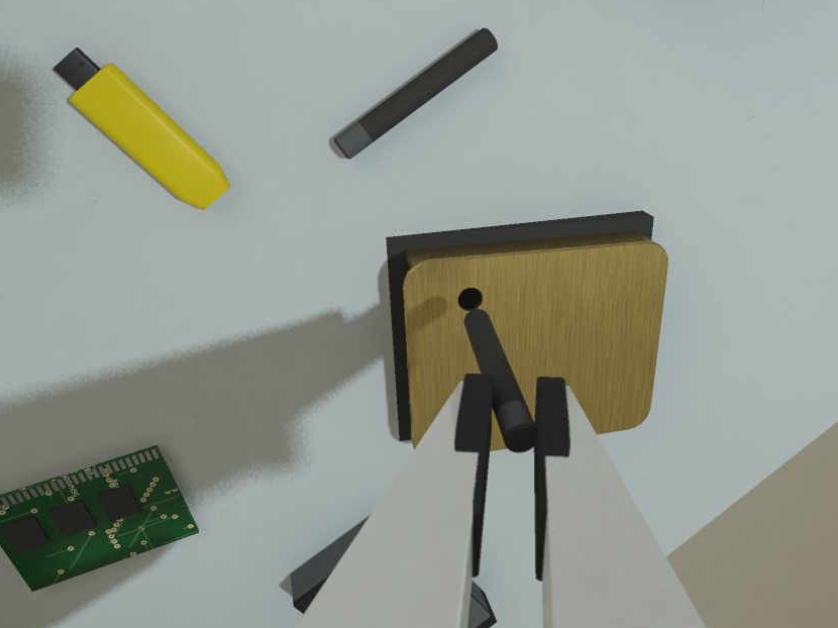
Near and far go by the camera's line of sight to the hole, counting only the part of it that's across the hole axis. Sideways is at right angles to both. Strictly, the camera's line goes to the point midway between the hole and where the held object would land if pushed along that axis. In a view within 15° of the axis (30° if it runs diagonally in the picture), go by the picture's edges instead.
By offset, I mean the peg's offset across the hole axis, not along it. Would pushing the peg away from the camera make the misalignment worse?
No
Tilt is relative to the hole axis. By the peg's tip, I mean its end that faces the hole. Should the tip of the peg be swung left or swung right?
It should be swung left.
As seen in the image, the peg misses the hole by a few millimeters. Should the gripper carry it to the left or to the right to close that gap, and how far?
To the right, 1.5 mm
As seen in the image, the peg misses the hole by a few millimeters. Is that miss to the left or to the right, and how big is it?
To the left, 1.5 mm
